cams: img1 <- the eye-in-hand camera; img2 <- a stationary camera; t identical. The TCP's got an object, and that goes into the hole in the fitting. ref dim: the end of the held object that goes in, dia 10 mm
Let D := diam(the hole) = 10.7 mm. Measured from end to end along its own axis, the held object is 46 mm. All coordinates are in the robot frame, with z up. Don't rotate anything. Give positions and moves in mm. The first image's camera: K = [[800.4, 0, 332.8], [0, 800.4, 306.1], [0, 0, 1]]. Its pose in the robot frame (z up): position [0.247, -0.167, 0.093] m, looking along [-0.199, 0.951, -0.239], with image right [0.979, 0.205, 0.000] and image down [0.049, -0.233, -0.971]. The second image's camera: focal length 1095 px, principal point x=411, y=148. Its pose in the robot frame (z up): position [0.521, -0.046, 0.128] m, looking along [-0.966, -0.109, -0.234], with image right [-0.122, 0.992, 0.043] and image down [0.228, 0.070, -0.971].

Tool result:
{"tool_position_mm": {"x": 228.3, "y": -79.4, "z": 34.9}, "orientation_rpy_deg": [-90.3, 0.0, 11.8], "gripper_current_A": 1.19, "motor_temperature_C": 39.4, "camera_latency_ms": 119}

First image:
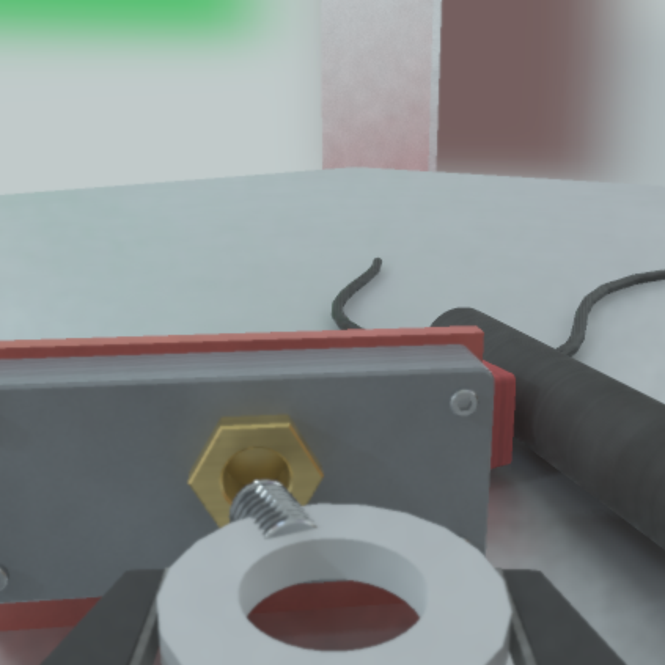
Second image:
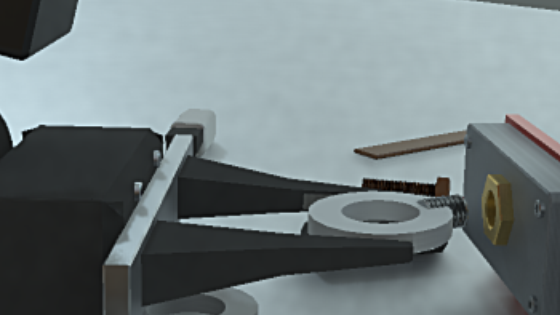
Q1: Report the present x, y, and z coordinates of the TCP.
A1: {"x": 228.3, "y": -79.4, "z": 34.9}
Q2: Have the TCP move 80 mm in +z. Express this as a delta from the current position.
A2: {"x": 0.0, "y": 0.0, "z": 80.0}
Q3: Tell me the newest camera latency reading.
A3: 119 ms
